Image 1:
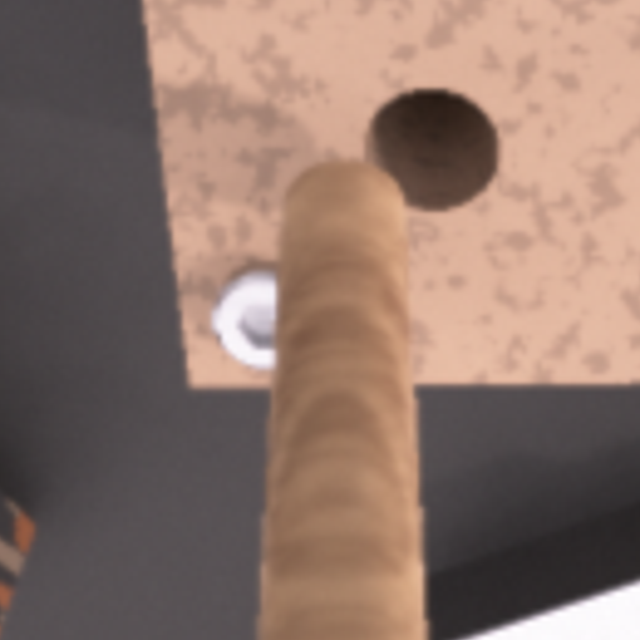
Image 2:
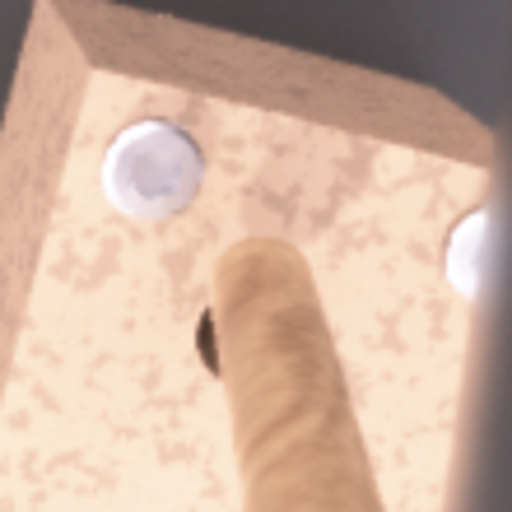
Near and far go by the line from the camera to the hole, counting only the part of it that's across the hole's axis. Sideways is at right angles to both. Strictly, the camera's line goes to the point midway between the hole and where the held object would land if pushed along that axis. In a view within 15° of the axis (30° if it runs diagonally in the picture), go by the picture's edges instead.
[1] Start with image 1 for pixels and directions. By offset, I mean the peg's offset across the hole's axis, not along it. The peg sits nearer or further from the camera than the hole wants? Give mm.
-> Further, 3 mm.
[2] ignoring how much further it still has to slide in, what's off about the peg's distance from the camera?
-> it's too far
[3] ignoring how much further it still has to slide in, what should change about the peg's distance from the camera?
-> make it closer
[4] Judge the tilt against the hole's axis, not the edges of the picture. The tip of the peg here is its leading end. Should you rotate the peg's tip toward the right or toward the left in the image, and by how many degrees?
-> Toward the right, 5°
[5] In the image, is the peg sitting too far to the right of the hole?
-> No
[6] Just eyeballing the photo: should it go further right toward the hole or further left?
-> It should go further right.
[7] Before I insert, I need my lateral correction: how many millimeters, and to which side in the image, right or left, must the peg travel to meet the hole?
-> 5 mm, right
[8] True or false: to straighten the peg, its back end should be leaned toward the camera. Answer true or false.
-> true
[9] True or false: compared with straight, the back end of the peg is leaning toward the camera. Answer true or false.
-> false
